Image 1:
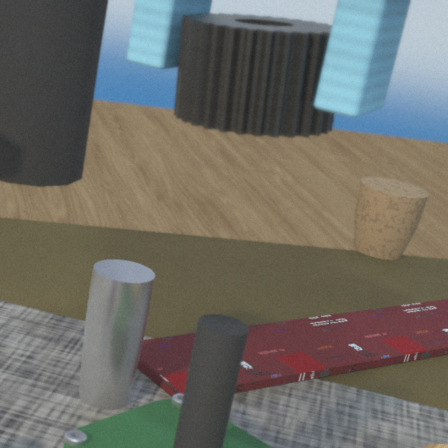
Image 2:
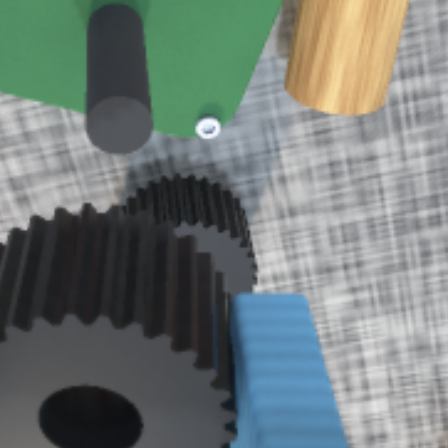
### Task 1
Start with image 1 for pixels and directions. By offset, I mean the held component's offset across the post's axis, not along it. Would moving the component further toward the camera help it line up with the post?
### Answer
Yes
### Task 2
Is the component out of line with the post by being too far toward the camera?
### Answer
No
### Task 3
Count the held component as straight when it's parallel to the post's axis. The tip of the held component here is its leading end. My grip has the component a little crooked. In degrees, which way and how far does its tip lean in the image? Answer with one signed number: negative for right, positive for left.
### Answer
-5.0°
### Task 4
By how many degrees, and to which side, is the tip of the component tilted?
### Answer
5.0° to the right
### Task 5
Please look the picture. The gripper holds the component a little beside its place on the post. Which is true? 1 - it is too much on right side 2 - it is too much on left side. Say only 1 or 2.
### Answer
2
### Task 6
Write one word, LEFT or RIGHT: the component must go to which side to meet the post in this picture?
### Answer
RIGHT
